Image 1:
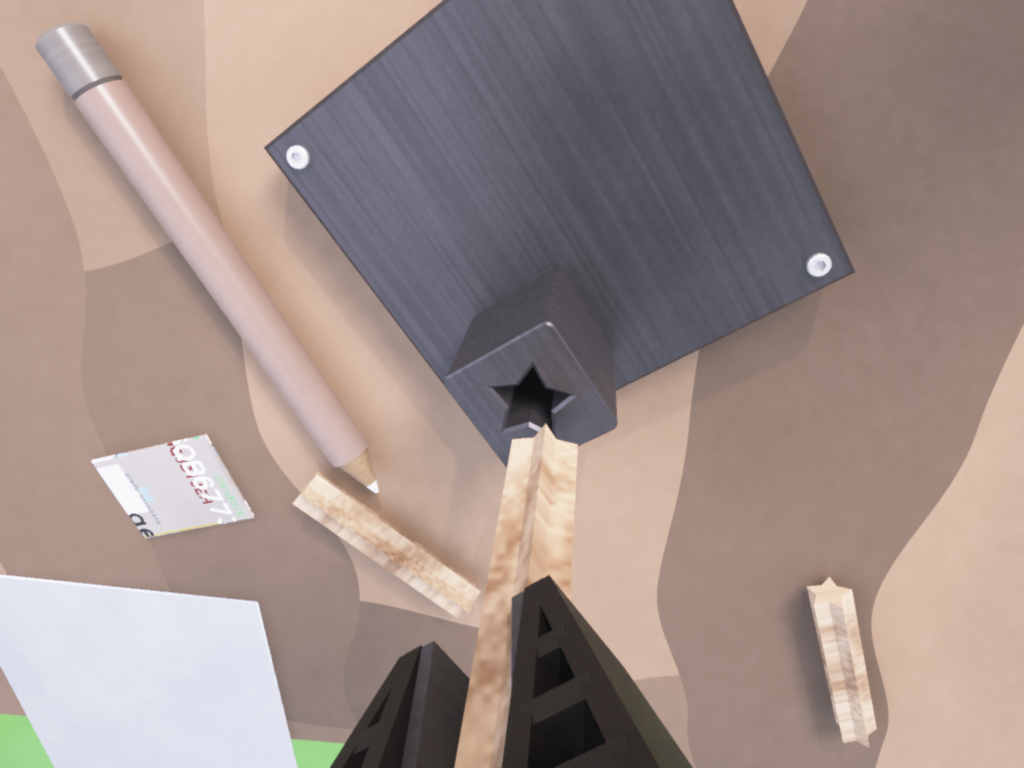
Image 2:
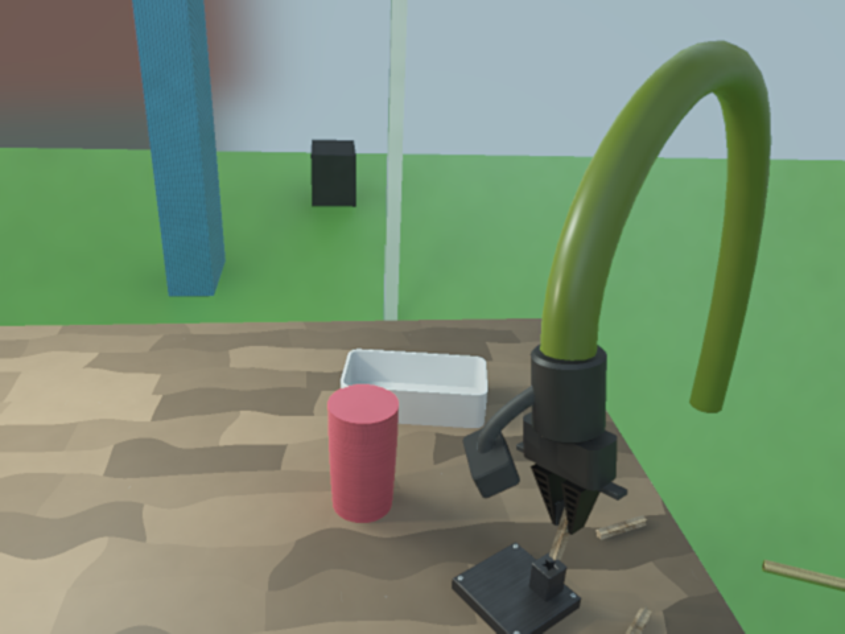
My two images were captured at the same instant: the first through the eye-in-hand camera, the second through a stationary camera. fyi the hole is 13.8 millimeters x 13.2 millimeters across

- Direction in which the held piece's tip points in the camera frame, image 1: [0.11, -0.57, 0.81]

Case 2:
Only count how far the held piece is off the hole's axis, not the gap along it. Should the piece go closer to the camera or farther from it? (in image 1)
Closer

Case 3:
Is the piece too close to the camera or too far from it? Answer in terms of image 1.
Too far
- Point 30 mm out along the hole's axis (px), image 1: (509, 512)
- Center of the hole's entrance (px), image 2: (549, 564)

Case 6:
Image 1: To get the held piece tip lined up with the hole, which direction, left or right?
Left
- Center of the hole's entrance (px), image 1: (530, 404)
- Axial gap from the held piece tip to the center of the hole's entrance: 6.9 mm
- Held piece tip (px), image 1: (544, 450)

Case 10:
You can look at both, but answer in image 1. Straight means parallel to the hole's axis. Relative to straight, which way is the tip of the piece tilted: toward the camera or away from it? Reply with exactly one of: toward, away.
toward
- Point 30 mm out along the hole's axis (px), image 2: (553, 539)
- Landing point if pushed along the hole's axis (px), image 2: (554, 562)
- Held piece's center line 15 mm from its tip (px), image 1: (537, 515)
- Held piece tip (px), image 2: (555, 556)
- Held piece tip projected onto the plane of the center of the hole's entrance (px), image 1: (547, 428)

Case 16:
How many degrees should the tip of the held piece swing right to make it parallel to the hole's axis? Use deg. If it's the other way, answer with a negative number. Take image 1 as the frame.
1

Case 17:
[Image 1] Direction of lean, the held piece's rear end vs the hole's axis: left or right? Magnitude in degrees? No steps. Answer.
Right, 1°
